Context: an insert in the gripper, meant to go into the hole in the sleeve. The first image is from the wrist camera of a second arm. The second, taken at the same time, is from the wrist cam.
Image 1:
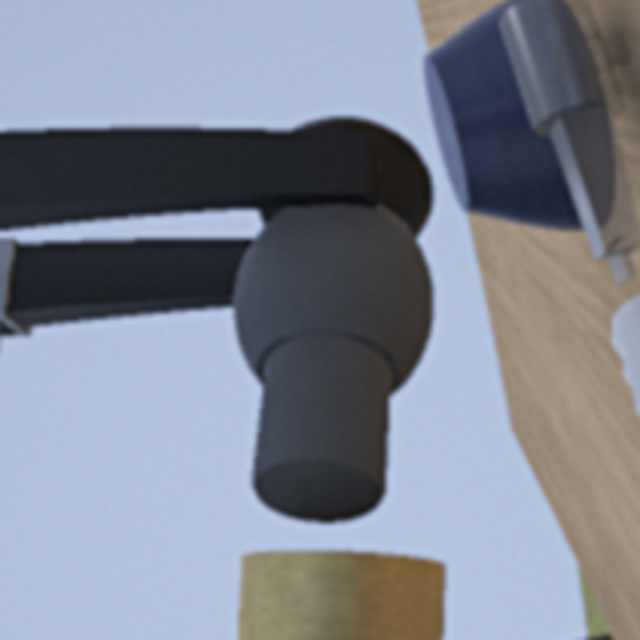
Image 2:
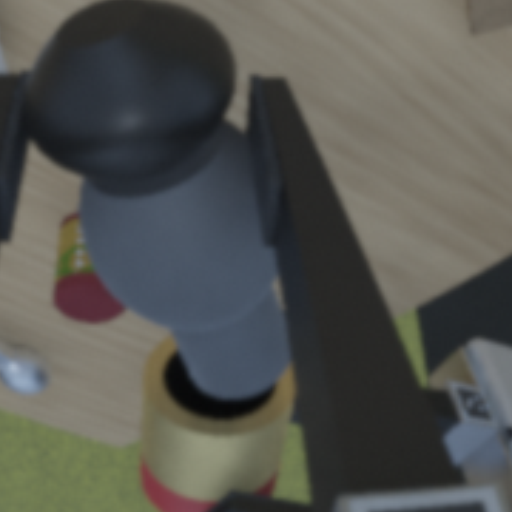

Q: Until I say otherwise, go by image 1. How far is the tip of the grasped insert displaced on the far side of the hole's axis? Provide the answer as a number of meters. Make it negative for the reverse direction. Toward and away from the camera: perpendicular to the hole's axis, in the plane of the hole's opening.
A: -0.0033
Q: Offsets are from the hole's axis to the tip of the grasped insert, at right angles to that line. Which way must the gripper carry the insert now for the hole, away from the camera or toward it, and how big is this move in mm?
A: Away from the camera, 3.3 mm.
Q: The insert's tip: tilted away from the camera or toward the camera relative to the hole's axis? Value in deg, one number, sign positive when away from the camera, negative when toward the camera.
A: -20
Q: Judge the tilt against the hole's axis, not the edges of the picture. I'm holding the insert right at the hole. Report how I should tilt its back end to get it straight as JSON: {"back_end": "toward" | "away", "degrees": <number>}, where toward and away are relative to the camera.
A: {"back_end": "toward", "degrees": 20}
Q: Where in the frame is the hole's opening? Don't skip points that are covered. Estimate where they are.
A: [343, 561]
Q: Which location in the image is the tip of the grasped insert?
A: [318, 493]
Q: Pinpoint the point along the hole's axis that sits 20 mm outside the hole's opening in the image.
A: [348, 444]
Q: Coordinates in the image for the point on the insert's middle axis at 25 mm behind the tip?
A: [328, 371]
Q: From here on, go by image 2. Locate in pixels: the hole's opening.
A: [220, 376]
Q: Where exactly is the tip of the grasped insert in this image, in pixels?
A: [242, 358]
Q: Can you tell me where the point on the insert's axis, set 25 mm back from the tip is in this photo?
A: [209, 279]
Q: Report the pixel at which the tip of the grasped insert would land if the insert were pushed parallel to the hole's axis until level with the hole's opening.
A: [238, 391]
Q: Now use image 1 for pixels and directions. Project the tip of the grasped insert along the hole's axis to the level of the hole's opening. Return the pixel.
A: [315, 558]
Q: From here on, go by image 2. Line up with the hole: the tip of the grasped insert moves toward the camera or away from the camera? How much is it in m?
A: away, 0.0037 m
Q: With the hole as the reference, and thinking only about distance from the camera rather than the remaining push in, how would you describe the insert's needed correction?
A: Further from the camera
